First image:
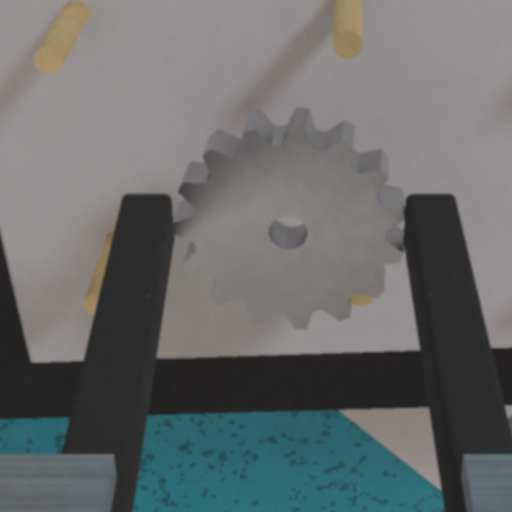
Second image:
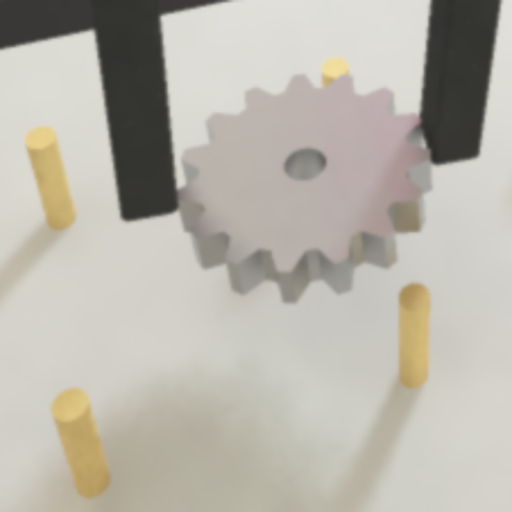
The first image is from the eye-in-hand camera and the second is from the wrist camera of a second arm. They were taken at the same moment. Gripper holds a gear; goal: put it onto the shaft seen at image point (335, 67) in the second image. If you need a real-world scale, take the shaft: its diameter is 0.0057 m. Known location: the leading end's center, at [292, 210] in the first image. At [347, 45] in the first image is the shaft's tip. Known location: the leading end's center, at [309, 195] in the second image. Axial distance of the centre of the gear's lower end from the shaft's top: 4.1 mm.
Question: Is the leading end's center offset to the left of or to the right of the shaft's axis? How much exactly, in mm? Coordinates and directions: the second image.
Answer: left, 6.3 mm

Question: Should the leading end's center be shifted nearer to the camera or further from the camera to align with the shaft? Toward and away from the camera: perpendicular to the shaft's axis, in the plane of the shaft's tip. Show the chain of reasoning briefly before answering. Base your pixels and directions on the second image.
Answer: The second image: leading end at [309, 195], shaft at [335, 67]
The first image: leading end at [292, 210], shaft at [347, 45]
Let g be the gap along the axis, d the offset away from the second image's camera, and s the offset to the right in the second image
s ≈ -6.3 mm
In the second image it looks -23.3 mm out along the axis: 0.67 g + 0.74 d + 0.01 s = -23.3
In the first image it looks 32.9 mm out along the axis: 0.38 g - 0.91 d + 0.14 s = 32.9
Solving: g = 4.3 mm, d = -35.3 mm
Answer: further

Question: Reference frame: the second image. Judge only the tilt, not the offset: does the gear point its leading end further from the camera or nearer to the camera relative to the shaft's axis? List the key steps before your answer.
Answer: If it were straight, the gear would be seen about 37° from end-on
It's seen about 39° from end-on
Its back end leans 39 - 37 = 2° further from the camera, so its leading end points nearer to the camera
Answer: nearer

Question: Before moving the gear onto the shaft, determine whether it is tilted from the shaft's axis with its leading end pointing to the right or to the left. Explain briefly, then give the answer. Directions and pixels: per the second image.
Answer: Leading end at [309, 195]
10 mm back along its center line: [304, 160]
If it were straight, that would be at [307, 161]
The difference has a component of 2.8 px to the left
At about 5.67 px/mm, that's 2.8 / 5.67 = 0.5 mm
Its back end leans asin(0.5 / 10) = 3° that way, so its leading end points to the right
Answer: right
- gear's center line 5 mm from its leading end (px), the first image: [289, 222]
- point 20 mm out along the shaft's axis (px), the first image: [348, 89]
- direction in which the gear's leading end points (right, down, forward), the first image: [0.09, -0.46, 0.88]
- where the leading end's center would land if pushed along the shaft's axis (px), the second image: [310, 209]
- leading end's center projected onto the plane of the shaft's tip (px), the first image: [292, 200]

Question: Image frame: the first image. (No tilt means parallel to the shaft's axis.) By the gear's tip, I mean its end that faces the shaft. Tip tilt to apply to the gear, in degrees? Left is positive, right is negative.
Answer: +3°

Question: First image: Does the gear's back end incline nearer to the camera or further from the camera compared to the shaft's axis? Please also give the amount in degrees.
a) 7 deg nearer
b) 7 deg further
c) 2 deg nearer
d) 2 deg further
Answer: c
